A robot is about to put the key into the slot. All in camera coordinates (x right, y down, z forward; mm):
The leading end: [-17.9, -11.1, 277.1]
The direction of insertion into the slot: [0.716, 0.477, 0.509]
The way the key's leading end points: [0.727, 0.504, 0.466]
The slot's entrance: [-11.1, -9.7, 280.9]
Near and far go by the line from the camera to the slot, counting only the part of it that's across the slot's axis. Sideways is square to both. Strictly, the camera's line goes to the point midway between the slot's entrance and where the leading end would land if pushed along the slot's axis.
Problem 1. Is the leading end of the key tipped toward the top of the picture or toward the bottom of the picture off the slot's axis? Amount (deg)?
Down, 1 deg
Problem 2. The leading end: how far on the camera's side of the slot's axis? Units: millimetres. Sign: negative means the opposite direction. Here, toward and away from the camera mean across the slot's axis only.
0.0
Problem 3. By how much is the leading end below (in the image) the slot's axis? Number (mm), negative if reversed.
2.6
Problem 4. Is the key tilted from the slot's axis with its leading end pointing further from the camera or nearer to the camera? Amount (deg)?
Nearer, 3 deg
